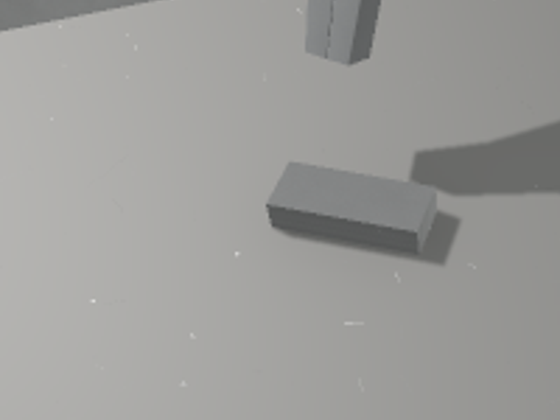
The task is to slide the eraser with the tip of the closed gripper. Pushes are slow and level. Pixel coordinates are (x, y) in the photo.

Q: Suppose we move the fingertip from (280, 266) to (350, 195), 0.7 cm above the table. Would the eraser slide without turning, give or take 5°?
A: No.
